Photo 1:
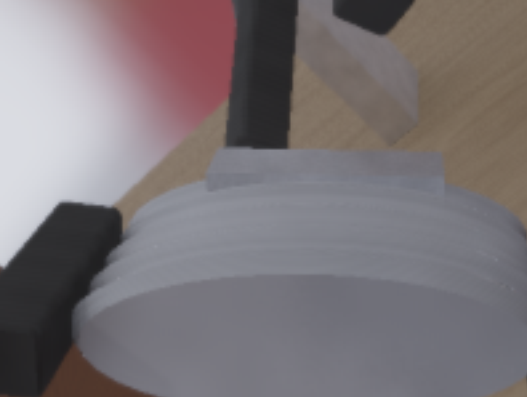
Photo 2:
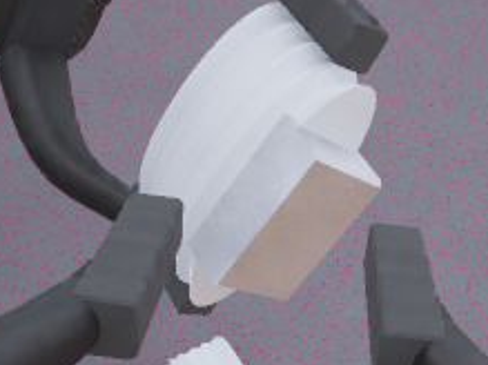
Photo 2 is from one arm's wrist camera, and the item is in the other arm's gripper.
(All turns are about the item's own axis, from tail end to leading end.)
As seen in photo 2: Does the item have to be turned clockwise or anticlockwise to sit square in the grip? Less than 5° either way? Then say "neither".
Anticlockwise
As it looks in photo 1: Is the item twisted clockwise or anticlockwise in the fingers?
Anticlockwise
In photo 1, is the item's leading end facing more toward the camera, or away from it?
Away
